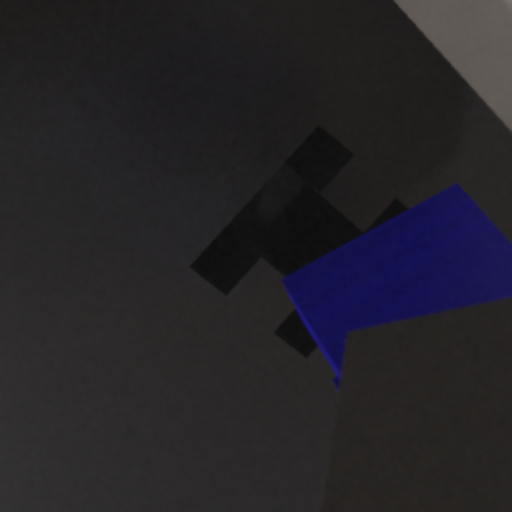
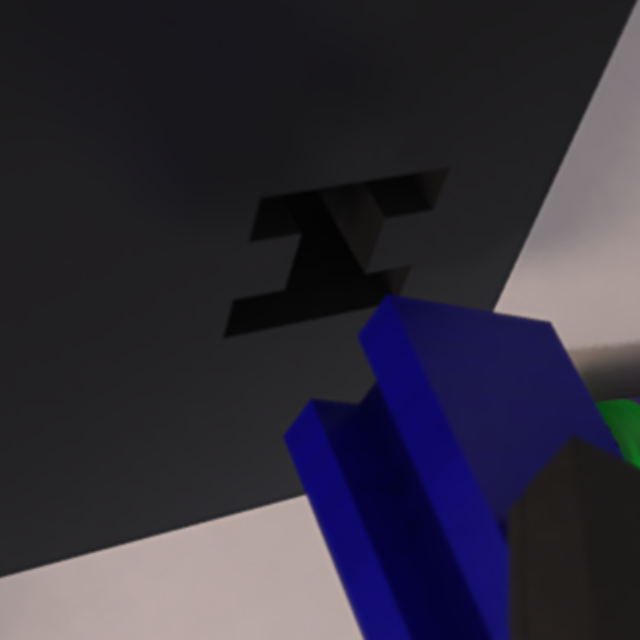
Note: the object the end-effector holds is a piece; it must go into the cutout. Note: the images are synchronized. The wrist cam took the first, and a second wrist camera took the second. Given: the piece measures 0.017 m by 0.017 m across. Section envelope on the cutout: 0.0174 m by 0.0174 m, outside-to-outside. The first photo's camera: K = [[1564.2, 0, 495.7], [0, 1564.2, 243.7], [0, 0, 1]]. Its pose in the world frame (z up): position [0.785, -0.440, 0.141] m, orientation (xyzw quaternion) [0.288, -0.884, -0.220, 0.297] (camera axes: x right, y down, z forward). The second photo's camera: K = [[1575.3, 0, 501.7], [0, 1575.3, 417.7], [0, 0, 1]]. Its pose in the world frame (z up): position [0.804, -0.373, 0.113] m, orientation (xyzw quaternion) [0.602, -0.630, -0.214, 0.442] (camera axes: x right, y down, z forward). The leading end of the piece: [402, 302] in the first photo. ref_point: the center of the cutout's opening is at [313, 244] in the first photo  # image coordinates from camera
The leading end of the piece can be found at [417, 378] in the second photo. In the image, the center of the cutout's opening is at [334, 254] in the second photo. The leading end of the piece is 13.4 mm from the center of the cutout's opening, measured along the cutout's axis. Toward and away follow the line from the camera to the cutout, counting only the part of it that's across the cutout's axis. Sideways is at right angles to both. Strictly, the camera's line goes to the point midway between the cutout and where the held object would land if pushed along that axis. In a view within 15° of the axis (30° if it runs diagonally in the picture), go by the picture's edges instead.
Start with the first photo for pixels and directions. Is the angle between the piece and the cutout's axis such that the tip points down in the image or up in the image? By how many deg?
up, 7°
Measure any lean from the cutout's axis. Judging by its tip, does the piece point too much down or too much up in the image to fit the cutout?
up
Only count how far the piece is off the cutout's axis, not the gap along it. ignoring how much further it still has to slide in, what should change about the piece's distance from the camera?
make it closer
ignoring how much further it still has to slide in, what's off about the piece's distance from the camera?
it's too far
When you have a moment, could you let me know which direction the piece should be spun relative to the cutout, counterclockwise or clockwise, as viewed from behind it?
Counterclockwise
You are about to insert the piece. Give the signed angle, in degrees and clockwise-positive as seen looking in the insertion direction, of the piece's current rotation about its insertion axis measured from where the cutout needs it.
+18°
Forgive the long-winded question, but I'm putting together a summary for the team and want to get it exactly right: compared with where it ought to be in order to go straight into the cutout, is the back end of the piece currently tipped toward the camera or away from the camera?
Toward
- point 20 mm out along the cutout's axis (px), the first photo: [420, 346]
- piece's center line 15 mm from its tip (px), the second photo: [485, 523]
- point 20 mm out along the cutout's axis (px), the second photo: [440, 438]
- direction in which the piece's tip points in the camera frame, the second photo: [-0.38, -0.76, 0.53]
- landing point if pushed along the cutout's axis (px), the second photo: [348, 259]
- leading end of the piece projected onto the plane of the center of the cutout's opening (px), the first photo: [332, 237]
